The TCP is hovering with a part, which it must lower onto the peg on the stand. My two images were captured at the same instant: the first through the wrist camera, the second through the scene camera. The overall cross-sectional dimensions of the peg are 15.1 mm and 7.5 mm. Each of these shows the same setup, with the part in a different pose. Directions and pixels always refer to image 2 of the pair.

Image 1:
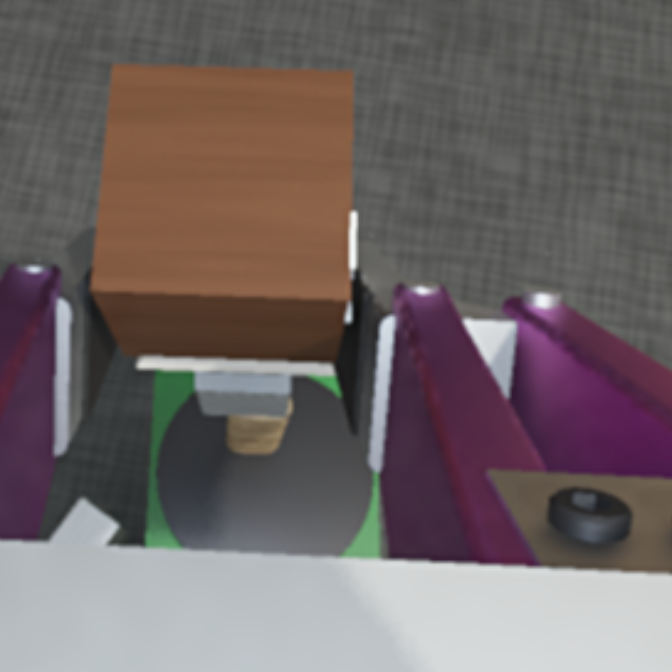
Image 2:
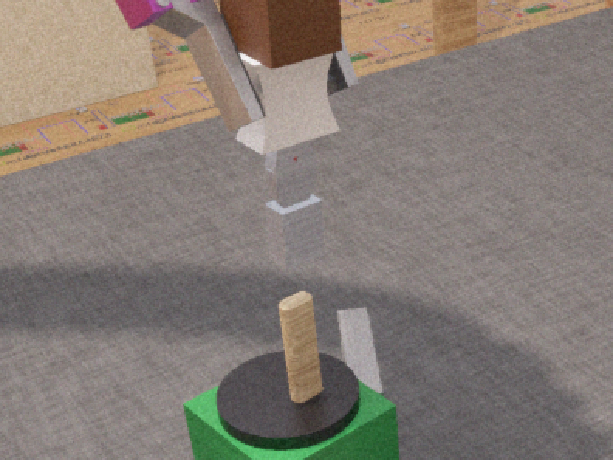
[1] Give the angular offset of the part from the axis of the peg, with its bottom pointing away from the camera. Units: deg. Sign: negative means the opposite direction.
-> -2
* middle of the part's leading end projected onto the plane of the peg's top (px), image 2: (301, 292)

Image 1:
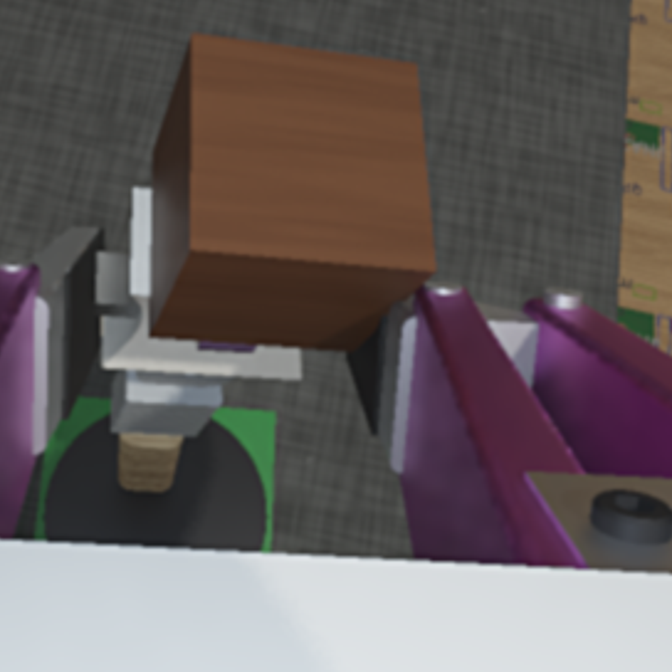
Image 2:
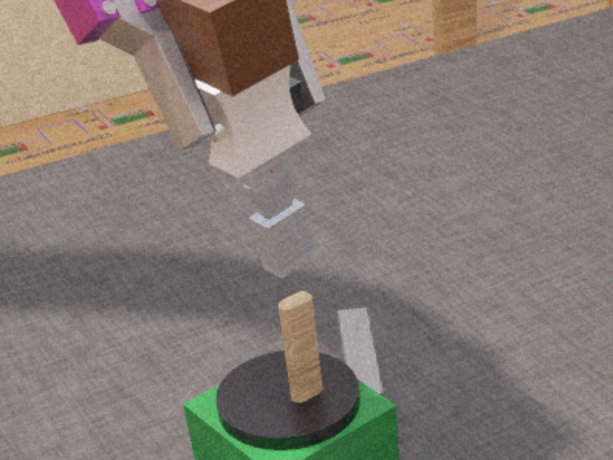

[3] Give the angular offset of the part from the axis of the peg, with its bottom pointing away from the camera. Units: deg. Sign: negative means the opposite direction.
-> 4
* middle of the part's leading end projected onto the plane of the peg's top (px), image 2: (294, 297)

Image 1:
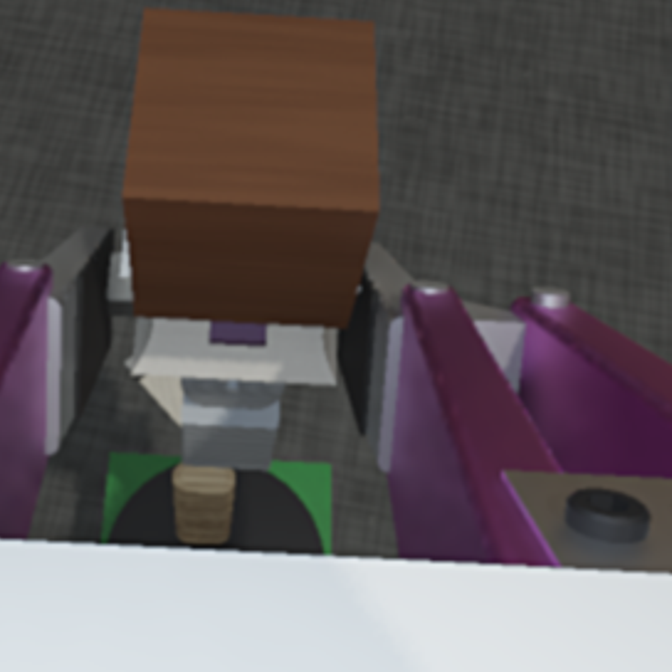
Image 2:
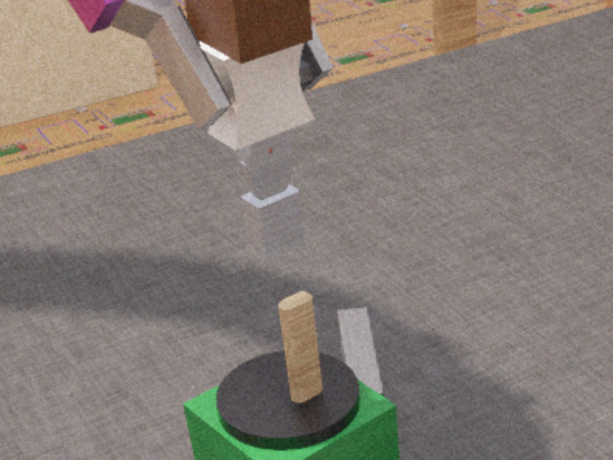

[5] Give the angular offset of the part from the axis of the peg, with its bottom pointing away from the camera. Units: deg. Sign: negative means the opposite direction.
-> 1
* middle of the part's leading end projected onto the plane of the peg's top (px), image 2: (284, 301)
